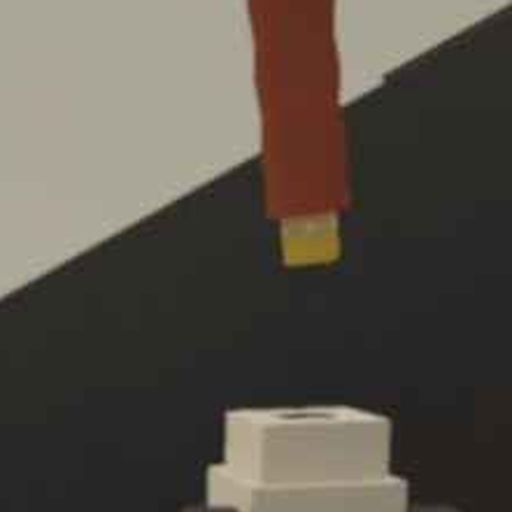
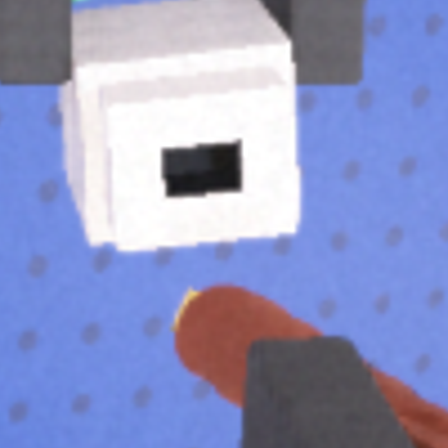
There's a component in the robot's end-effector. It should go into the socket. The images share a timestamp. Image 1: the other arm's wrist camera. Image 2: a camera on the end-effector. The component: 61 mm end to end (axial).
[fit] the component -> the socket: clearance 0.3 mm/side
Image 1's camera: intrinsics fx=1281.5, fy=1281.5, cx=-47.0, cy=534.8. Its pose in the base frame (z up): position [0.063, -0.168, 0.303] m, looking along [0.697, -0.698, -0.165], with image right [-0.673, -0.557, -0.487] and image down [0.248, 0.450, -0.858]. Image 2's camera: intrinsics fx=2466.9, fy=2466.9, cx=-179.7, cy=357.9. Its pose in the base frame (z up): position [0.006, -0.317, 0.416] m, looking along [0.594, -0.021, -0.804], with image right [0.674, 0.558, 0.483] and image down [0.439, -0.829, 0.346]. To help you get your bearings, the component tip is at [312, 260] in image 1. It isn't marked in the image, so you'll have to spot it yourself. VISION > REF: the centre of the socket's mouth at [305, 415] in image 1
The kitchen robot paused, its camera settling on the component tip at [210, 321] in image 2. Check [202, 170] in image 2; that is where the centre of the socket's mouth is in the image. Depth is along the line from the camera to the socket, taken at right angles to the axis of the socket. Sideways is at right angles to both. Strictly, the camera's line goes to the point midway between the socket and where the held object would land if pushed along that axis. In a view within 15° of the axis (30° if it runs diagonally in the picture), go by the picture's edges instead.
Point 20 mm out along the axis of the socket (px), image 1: [312, 227]
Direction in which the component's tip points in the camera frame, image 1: [0.18, 0.92, 0.34]
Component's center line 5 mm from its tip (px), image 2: [233, 337]
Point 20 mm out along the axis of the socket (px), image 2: [249, 257]
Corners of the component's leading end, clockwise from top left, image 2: [188, 286], [252, 314], [232, 355], [168, 328]
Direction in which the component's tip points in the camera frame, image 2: [-0.17, -0.24, 0.96]
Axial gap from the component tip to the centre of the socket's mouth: 16.6 mm
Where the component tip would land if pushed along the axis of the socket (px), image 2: [175, 245]
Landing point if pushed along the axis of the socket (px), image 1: [306, 409]
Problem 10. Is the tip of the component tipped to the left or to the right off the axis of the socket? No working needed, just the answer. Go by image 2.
Left
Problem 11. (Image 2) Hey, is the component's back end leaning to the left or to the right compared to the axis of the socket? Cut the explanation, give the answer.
Right
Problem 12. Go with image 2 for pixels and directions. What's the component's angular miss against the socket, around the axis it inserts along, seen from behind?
31.4 degrees clockwise
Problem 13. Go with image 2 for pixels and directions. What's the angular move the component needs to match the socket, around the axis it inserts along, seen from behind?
31.4 degrees counterclockwise
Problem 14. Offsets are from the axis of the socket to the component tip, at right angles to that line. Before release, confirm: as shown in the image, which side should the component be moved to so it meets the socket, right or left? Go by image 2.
Right
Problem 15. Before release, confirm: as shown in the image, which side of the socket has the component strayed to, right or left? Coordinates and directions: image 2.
Left
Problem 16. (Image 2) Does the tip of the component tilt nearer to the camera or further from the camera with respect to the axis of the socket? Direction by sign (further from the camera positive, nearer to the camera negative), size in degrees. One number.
+2.8
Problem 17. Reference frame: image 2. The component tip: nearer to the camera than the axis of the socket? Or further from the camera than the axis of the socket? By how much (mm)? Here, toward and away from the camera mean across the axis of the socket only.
Further, 4.6 mm
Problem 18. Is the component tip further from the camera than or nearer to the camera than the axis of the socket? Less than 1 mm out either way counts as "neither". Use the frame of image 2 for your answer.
Further
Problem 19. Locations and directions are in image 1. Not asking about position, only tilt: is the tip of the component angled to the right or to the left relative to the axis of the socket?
Right
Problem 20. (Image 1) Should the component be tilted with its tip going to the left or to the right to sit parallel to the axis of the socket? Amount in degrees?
Left, 6.5 degrees
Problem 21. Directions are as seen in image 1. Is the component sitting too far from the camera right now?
Yes
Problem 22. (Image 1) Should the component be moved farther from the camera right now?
No
